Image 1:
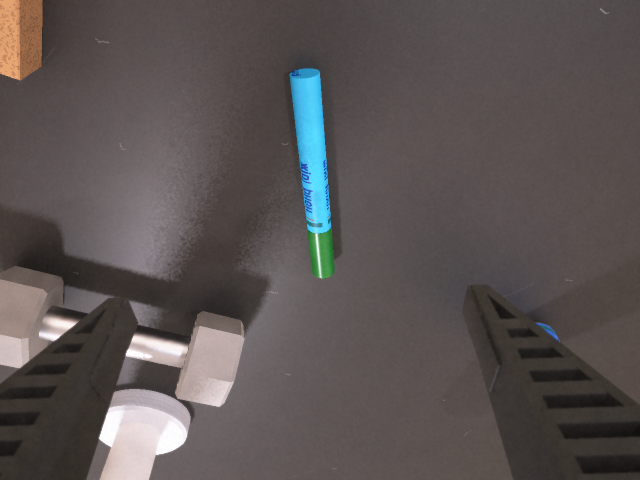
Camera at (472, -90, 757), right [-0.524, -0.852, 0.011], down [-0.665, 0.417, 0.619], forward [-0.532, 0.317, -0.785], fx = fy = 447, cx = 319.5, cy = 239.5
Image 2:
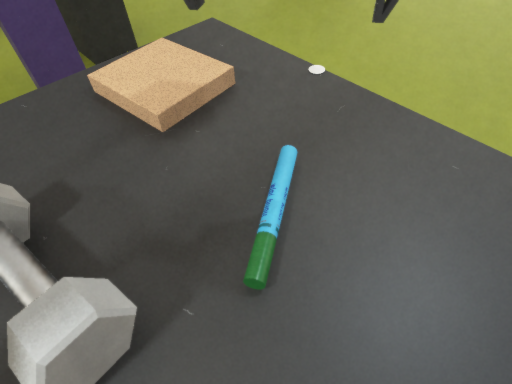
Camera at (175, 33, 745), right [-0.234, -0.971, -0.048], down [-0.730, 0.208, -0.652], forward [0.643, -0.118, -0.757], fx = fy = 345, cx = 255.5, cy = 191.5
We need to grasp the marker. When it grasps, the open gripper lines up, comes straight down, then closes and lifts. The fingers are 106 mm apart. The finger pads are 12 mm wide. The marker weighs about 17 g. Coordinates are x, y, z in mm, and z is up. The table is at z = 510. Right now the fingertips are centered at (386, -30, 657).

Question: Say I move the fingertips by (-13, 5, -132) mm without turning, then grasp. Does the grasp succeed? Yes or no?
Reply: No

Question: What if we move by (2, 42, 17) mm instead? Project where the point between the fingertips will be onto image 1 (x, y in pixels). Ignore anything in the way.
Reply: (183, 388)

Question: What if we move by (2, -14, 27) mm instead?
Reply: (336, 354)

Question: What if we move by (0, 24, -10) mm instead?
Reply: (242, 308)

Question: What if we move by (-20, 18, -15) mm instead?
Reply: (288, 324)
